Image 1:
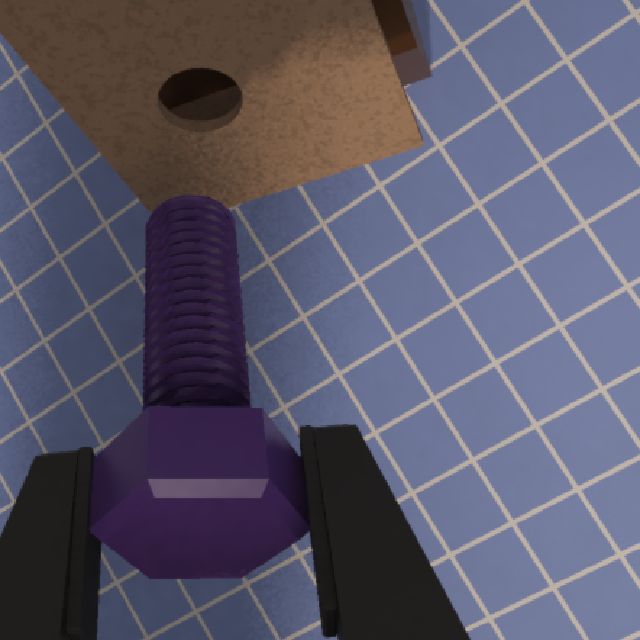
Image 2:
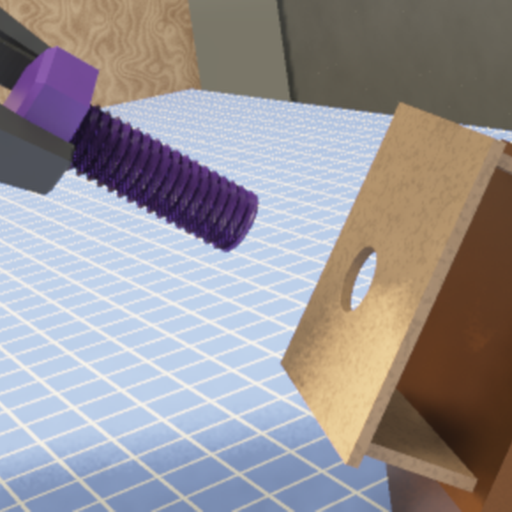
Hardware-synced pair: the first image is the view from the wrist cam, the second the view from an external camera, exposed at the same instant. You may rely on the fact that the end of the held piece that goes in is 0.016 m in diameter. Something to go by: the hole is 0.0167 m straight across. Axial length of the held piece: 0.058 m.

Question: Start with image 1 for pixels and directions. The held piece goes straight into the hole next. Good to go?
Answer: No. Tilt the held piece's rear end 8 degrees away from the camera, pivoting on its tip. Move the held piece 1.9 mm right and 0.7 mm away from the camera. Then guide it straight in.
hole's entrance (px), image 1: (200, 101)
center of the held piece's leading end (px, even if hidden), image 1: (190, 227)
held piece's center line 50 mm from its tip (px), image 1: (199, 484)
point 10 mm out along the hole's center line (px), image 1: (200, 138)
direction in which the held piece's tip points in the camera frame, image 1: [-0.06, -0.73, 0.68]
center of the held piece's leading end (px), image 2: (240, 223)
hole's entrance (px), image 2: (358, 278)
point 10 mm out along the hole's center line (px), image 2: (321, 264)
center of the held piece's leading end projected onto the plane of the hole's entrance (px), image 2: (358, 271)
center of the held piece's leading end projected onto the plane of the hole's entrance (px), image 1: (190, 98)
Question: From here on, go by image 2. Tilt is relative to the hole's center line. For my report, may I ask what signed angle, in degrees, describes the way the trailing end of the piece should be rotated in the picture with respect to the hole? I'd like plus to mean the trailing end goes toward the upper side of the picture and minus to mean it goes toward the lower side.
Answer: -6°
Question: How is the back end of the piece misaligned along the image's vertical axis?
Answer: Tilted up
